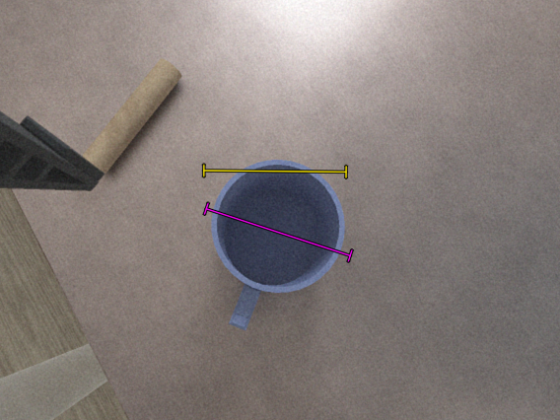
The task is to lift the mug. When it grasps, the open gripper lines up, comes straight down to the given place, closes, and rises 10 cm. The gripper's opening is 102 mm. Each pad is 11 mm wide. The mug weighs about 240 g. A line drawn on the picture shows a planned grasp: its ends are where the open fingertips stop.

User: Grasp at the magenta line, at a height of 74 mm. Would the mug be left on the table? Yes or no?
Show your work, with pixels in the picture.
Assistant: Open fingertips: (206, 208) and (350, 255)
Way in: clear.
The fingers overlap it by 11 mm from their tips.
Width at the pads: 86 mm
Once gripped, the pads press on it head-on.
Weight: about 240 g
Center of mass: (271, 239), 4 mm horizontally from the middle of where it's gripped
The pads can hold that.
Answer: No
